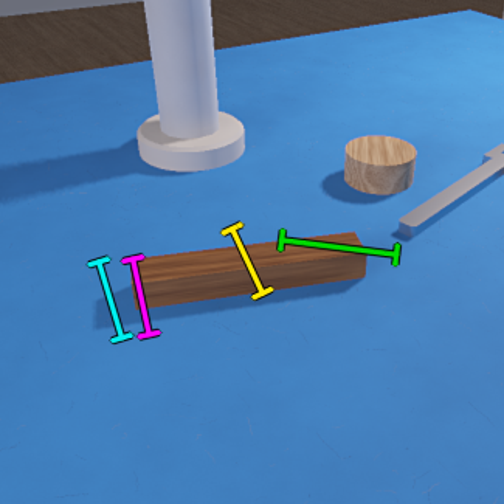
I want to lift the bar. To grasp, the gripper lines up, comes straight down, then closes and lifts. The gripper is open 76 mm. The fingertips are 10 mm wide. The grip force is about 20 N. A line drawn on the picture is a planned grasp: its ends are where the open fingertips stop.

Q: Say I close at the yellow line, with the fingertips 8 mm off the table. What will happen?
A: It's held firmly, and lifts cleanly.
